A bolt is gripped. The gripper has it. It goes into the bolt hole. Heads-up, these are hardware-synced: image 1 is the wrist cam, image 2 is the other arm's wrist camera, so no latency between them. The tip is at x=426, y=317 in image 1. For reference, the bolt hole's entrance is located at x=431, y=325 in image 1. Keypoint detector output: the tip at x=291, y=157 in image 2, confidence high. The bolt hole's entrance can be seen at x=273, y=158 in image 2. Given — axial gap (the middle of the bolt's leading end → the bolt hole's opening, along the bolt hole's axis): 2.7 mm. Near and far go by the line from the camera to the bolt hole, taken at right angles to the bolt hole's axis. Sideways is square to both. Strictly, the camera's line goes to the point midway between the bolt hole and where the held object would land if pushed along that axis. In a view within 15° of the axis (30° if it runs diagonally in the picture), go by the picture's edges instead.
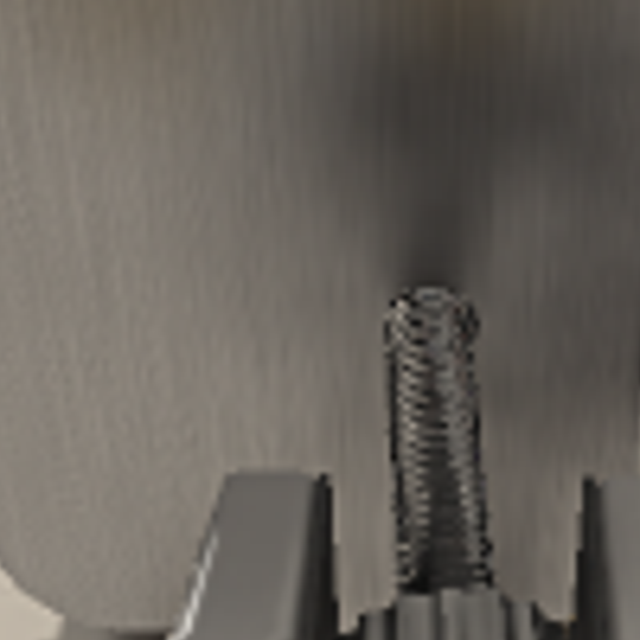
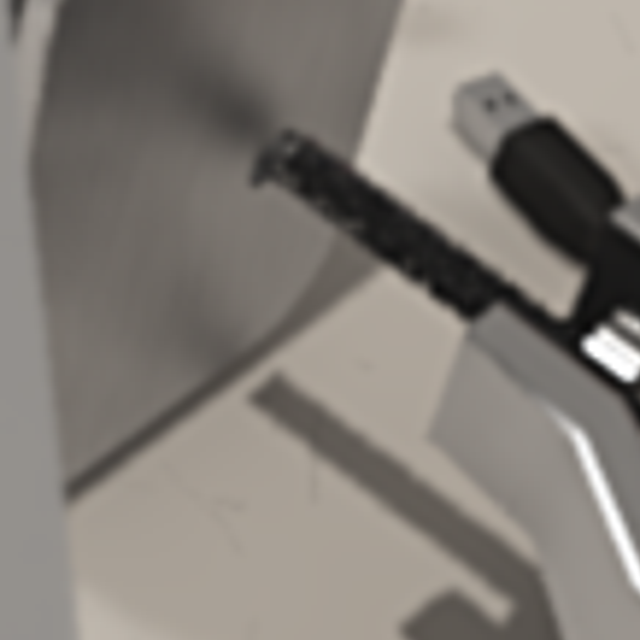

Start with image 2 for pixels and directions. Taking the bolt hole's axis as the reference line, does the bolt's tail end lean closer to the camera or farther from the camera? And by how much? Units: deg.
5° farther
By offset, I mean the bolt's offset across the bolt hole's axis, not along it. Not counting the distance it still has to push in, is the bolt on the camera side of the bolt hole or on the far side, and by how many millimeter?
On the camera side, 3 mm.
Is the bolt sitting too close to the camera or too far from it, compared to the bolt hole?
Too close
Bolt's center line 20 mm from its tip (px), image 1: x=436, y=466
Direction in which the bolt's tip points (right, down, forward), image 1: [-0.05, -0.77, 0.64]
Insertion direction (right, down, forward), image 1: [0.01, -0.73, 0.68]
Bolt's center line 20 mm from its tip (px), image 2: x=424, y=254
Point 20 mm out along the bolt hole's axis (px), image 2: x=399, y=254
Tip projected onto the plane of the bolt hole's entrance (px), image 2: x=274, y=144
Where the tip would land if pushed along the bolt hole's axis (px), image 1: x=426, y=301
